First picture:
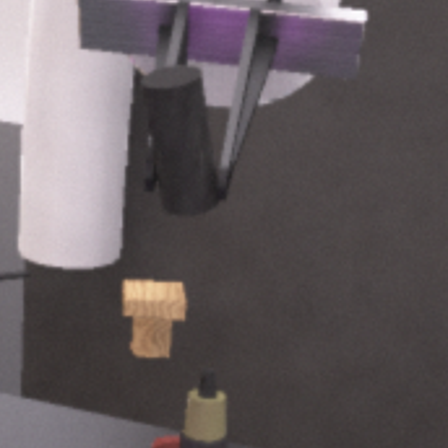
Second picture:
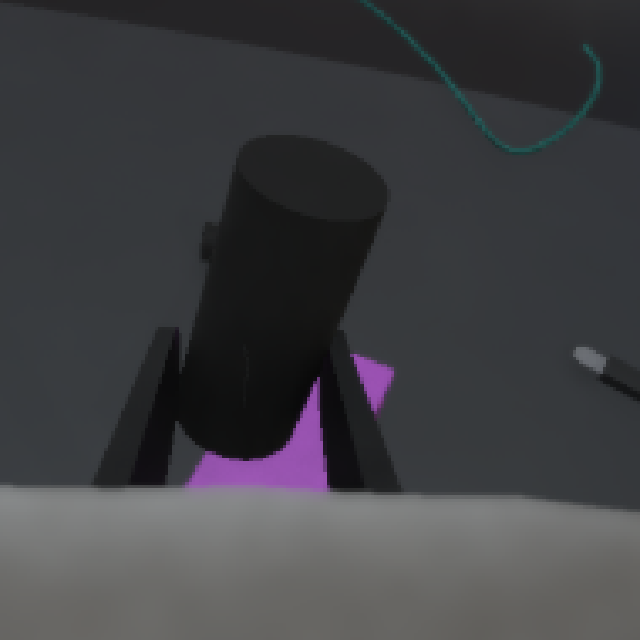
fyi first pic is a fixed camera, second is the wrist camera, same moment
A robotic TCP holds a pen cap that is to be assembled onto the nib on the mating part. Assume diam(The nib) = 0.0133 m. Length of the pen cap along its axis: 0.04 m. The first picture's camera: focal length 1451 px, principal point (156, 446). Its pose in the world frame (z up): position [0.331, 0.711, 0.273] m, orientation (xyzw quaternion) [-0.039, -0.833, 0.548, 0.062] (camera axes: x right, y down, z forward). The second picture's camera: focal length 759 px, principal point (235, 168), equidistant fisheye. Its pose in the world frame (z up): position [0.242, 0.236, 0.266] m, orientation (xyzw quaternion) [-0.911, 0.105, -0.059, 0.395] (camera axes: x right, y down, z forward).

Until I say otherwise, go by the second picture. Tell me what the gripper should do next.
Tilt the pen cap's rear end 12° to the left and 12° nearer to the camera, pivoting on its lower end. Move the pen cap 9.4 mm to the left and 4.5 mm nearer to the camera. Then push it straight on.
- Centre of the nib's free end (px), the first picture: (209, 369)
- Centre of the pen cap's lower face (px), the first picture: (191, 203)
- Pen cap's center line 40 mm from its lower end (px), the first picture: (171, 77)
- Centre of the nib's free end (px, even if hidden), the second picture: (182, 559)
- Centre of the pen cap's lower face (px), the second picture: (234, 413)
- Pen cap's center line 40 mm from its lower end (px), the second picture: (313, 175)
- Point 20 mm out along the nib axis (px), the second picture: (178, 526)
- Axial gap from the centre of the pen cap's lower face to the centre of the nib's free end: 54.4 mm
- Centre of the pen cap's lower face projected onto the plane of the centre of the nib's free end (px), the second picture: (228, 537)
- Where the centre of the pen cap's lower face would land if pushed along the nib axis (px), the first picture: (179, 372)
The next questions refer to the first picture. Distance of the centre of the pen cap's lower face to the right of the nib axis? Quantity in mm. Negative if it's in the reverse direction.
-9.4
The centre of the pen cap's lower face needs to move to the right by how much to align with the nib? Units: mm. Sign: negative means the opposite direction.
+9.4
